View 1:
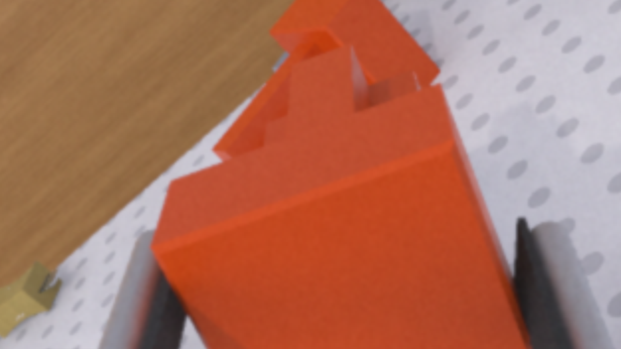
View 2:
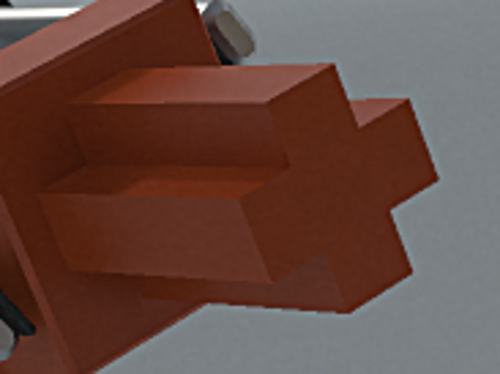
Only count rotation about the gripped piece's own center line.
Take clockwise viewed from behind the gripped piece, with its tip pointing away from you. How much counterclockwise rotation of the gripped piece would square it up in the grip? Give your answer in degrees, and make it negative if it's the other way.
-20
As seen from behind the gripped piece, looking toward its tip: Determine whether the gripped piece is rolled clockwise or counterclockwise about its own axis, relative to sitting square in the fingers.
counterclockwise
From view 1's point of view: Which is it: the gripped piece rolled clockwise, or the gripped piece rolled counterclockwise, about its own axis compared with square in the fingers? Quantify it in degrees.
counterclockwise, 20°
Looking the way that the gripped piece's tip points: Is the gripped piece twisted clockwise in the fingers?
no
